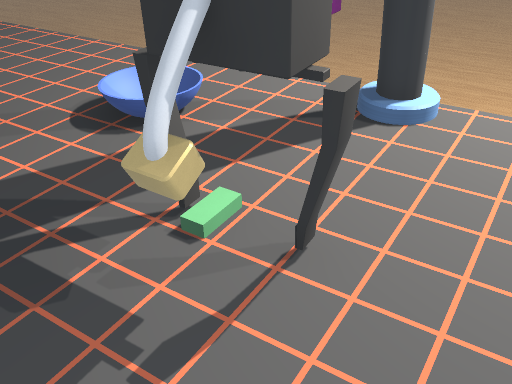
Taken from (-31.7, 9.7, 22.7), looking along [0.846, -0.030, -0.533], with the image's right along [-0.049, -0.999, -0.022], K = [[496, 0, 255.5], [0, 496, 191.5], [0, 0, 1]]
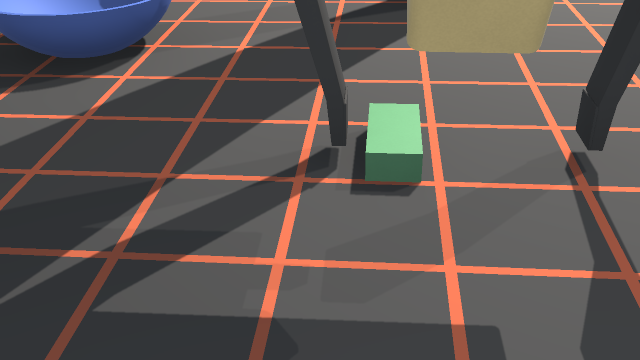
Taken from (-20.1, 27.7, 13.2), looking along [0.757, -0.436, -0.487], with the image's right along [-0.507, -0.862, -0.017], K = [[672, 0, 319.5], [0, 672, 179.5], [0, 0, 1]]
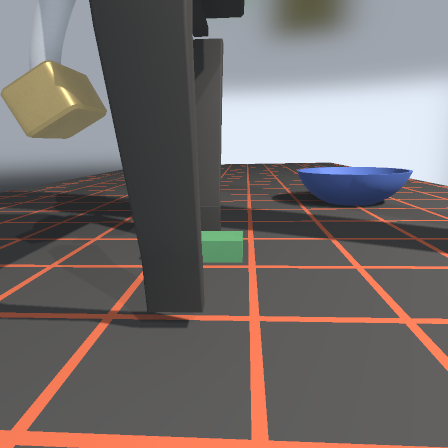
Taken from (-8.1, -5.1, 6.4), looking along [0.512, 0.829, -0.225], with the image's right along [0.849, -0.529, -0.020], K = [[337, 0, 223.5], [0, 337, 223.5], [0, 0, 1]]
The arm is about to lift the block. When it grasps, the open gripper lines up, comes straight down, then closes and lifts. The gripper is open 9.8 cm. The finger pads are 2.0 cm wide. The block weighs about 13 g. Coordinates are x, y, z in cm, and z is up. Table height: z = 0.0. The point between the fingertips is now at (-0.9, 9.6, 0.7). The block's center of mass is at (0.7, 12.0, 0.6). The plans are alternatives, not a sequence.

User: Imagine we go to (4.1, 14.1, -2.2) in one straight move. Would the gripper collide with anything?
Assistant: Yes.

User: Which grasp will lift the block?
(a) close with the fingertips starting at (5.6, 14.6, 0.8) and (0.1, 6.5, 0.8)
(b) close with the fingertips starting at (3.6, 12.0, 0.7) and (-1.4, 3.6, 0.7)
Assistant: (a)

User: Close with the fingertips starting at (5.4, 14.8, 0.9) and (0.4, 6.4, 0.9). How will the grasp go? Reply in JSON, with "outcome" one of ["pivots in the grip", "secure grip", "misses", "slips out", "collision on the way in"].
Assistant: {"outcome": "secure grip"}
